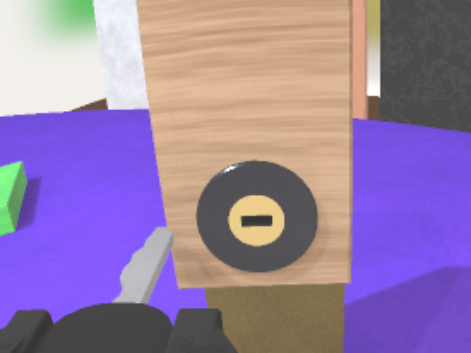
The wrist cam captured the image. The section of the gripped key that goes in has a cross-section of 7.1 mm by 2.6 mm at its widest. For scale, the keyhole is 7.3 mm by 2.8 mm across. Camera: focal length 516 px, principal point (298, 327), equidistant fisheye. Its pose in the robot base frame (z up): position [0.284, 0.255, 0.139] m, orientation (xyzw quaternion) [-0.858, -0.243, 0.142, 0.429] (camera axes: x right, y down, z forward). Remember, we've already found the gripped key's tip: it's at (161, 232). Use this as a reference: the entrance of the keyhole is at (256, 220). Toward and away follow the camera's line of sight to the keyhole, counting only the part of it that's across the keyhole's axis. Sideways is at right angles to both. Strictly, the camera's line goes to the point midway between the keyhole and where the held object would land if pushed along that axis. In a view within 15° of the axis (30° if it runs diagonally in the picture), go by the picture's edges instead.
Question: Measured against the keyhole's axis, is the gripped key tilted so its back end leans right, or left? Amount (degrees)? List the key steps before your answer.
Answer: Tip at (161, 232)
30 mm back along its center line: (126, 303)
If it were straight, that would be at (126, 303)
The difference has a component of 0.3 px left
At about 5.25 px/mm, that's 0.3 / 5.25 = 0.1 mm
Its back end leans asin(0.1 / 30) = 0° that way
Final answer: 0 degrees
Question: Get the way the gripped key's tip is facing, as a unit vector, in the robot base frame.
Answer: [-0.54, 0.84, 0.00]
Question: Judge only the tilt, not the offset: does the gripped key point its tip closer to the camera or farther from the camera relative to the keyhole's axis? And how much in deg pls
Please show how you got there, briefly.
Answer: If it were straight, the gripped key would be seen about 29° from end-on
It's seen about 29° from end-on
Its back end leans 29 - 29 = 0°
Final answer: 0 degrees
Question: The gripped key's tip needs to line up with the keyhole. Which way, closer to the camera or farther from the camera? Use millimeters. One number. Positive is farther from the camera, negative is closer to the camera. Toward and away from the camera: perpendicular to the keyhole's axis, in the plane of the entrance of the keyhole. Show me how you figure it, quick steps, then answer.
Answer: Tip at (161, 232), keyhole at (256, 220)
Gap along the axis ≈ 2.6 mm
Pushed straight in, it lands at (164, 227)
Its miss has a component of 36.5 px farther from the camera
Scale that way ≈ 3.8 px/mm
Offset = 36.5 / 3.8 = 9.6 mm
Final answer: -9.6
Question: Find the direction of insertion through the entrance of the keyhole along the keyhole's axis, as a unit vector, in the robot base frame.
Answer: [-0.54, 0.84, 0.00]
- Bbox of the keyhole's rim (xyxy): [240, 214, 272, 226]
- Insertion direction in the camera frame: [0.00, -0.59, 0.81]
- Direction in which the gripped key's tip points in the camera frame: [0.00, -0.59, 0.81]
